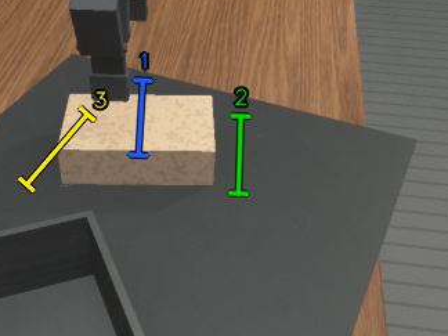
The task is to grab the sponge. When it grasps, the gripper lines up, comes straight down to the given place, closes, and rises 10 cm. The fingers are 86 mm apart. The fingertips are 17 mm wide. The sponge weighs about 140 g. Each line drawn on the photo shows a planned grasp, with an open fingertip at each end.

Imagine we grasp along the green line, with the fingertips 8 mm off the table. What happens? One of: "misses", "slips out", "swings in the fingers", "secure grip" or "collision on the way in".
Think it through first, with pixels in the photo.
Open fingertips: (238, 193) and (240, 116)
Way in: clear.
Between the pads: nothing. They close 7 mm to the side of it.
Answer: misses
